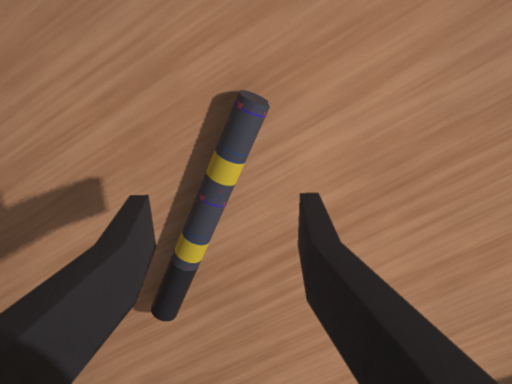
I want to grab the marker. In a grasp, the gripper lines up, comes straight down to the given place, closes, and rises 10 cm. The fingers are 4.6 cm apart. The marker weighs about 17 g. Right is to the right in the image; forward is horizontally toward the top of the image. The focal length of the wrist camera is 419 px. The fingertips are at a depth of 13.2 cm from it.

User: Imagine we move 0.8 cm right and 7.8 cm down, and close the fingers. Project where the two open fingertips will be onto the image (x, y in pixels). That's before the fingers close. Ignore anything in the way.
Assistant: [203, 136] and [299, 135]

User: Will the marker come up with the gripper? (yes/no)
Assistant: yes

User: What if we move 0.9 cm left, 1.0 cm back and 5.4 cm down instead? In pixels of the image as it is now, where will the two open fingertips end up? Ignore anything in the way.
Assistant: [160, 178] and [264, 176]

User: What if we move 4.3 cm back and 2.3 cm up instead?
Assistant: [152, 375] and [298, 373]
